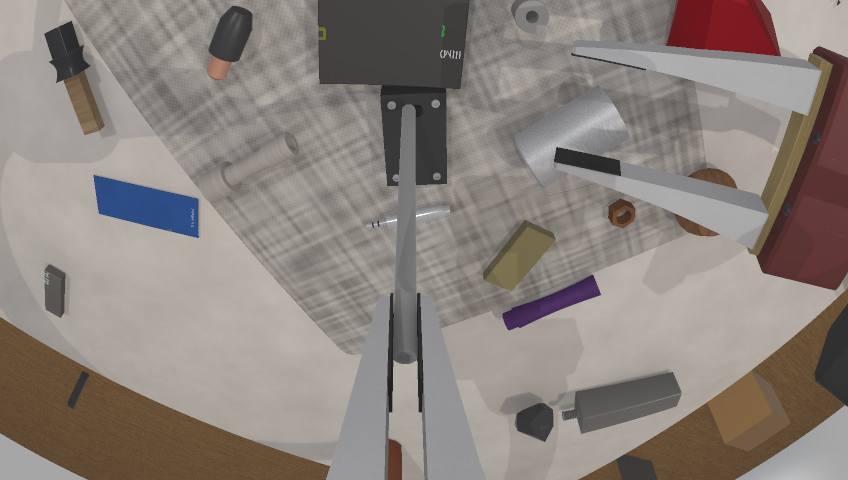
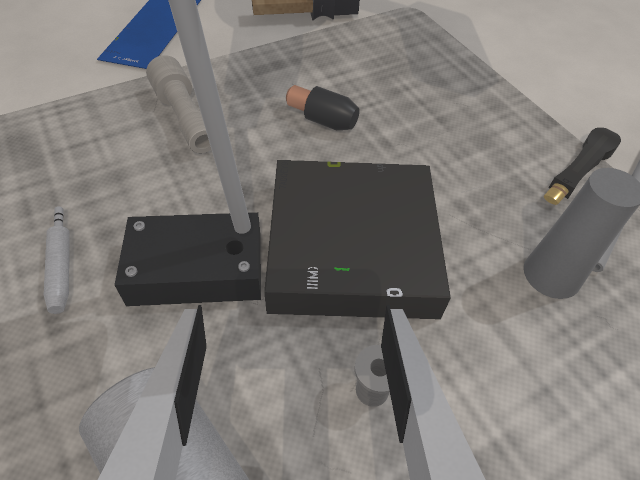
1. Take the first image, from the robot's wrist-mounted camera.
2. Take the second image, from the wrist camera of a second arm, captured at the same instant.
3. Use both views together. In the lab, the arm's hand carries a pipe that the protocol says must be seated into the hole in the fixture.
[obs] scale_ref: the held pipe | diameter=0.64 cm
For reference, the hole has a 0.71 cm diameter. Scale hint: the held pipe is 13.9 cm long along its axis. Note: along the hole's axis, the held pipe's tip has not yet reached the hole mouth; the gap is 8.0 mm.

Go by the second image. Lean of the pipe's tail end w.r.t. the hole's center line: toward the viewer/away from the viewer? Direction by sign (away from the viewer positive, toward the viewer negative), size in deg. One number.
1
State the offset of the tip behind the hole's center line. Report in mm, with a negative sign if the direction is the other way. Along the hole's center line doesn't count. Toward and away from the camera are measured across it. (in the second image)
3.2
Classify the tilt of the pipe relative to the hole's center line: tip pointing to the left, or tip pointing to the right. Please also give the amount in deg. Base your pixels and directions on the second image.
4° right
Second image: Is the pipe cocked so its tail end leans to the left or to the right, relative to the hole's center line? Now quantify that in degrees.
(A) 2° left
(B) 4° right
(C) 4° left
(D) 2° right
C
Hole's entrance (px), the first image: (416, 110)
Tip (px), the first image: (408, 110)
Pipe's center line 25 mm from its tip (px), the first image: (408, 135)
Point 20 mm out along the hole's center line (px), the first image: (417, 126)
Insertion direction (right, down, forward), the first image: [-0.03, -0.60, 0.80]
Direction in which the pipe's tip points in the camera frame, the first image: [-0.03, -0.66, 0.75]
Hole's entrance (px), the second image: (234, 247)
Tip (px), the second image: (242, 227)
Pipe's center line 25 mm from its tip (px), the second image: (230, 182)
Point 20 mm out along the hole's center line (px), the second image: (229, 215)
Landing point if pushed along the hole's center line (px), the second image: (244, 239)
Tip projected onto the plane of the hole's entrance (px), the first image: (408, 104)
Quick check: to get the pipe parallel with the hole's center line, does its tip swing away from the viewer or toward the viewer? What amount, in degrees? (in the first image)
4° away
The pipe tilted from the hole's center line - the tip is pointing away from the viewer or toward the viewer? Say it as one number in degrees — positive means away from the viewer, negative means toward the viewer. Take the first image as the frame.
-4
